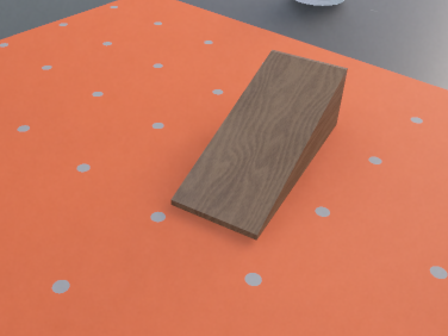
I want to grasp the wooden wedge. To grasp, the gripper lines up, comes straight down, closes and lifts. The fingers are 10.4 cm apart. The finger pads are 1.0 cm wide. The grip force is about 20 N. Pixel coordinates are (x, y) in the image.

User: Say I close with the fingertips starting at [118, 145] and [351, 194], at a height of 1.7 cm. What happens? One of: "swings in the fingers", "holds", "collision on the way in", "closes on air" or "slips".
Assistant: closes on air
